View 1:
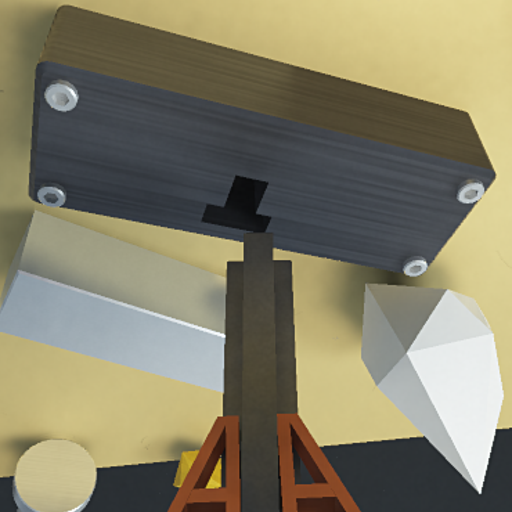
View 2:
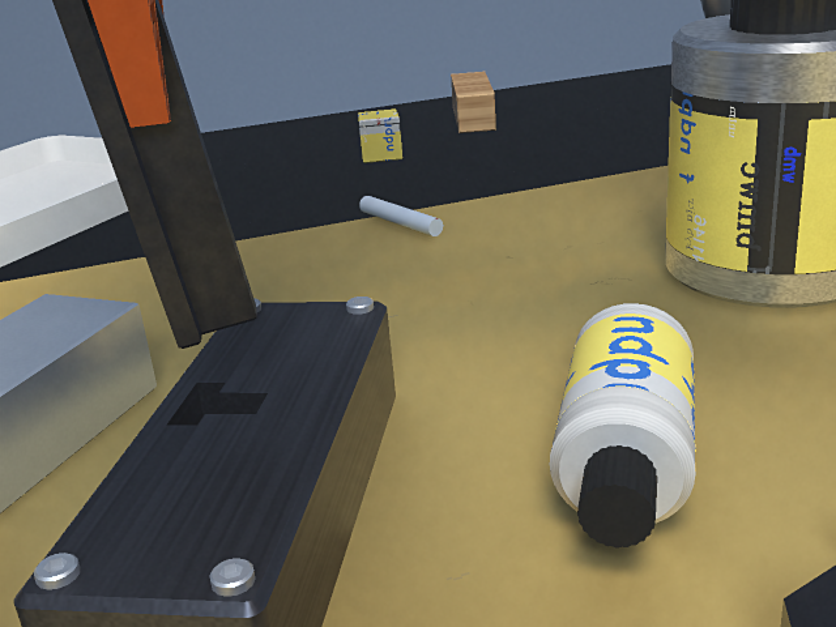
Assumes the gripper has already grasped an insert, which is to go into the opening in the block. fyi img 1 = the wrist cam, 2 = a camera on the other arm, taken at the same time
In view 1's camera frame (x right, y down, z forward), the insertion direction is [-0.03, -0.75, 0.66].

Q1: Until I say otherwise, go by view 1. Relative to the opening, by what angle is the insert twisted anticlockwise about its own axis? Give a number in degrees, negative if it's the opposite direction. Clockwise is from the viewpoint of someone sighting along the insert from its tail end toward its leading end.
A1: 19
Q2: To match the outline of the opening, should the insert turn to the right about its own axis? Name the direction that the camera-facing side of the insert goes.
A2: yes
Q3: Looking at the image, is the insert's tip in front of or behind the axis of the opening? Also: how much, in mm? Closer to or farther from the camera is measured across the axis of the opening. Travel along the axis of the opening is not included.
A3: 2 mm in front
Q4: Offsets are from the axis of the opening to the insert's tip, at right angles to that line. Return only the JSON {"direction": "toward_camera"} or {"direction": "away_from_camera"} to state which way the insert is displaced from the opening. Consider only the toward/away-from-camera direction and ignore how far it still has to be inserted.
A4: {"direction": "toward_camera"}
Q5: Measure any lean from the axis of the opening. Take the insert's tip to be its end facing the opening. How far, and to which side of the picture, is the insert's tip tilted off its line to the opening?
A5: 2° to the right
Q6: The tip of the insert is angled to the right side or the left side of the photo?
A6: It is angled to the right side.
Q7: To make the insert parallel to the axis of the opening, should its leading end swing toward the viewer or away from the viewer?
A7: away
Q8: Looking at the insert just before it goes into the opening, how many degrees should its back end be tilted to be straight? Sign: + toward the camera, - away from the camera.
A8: +8°
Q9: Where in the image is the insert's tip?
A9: (258, 250)
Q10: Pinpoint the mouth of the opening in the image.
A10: (242, 204)
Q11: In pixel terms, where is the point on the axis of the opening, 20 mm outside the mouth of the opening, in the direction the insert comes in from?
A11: (244, 267)
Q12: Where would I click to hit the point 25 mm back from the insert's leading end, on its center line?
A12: (259, 356)
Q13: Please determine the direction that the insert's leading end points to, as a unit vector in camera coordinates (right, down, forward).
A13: [0.00, -0.83, 0.55]
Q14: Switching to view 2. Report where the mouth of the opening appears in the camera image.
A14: (221, 403)
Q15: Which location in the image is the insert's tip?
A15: (219, 325)
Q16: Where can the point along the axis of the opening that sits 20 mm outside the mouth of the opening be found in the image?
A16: (203, 307)
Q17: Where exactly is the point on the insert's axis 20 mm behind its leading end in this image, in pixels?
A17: (184, 221)
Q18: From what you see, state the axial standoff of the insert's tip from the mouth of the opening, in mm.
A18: 18
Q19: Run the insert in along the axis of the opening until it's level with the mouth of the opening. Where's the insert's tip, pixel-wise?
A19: (235, 409)
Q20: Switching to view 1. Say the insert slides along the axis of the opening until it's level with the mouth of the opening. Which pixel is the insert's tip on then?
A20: (255, 195)
